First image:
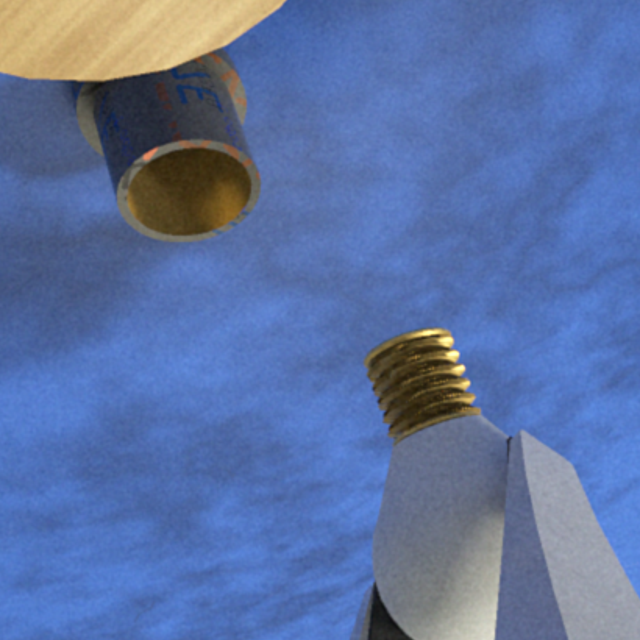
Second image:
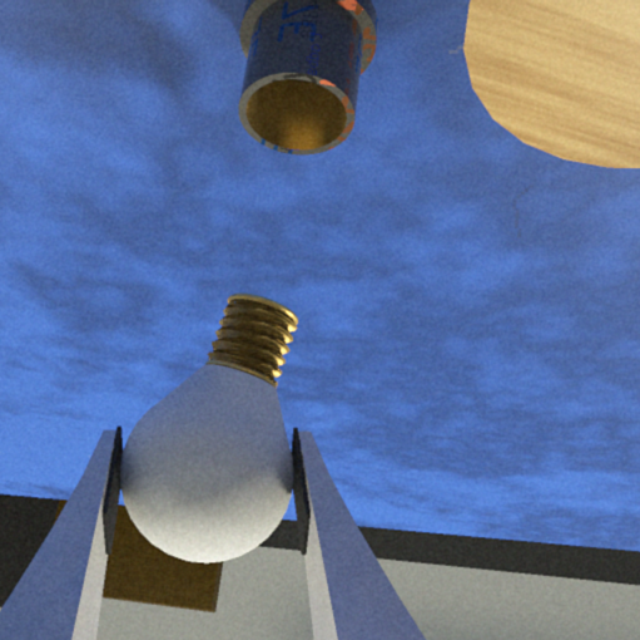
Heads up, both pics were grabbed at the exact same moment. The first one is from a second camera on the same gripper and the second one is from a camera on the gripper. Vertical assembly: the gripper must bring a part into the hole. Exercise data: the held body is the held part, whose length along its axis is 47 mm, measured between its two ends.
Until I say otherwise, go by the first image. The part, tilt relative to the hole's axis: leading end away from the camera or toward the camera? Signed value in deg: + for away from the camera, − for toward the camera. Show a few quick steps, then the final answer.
If it were straight, the part would be seen about 59° from end-on
It's seen about 73° from end-on
Its tail end leans 73 - 59 = 14° away from the camera, so its leading end points toward the camera
So: -14

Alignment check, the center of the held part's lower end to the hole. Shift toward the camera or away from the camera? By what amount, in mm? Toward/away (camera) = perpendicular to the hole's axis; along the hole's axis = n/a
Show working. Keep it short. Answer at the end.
The first image: leading end at (406, 346), hole at (191, 193)
The second image: leading end at (263, 308), hole at (296, 116)
Let g be the gap along the axis, d the offset away from the first image's camera, and s the offset to the right in the first image
s ≈ 20.1 mm
In the first image it looks 27.5 mm out along the axis: 0.73 g + 0.68 d - 0.07 s = 27.5
In the second image it looks -0.6 mm across the axis (right is positive): -0.65 d + 0.76 s = -0.6
Solving: g = 16.8 mm, d = 24.4 mm
So: Toward, 24.4 mm
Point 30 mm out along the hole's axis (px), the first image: (252, 386)
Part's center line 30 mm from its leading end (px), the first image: (476, 539)
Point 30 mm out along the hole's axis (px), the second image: (269, 288)
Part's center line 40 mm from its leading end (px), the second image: (191, 519)
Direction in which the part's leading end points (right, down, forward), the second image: [0.32, -0.93, 0.19]
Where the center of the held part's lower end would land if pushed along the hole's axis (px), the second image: (275, 229)
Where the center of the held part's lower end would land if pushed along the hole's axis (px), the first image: (370, 258)

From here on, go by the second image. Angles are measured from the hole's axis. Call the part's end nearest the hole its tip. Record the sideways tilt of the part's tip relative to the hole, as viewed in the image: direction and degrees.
Right, 10°
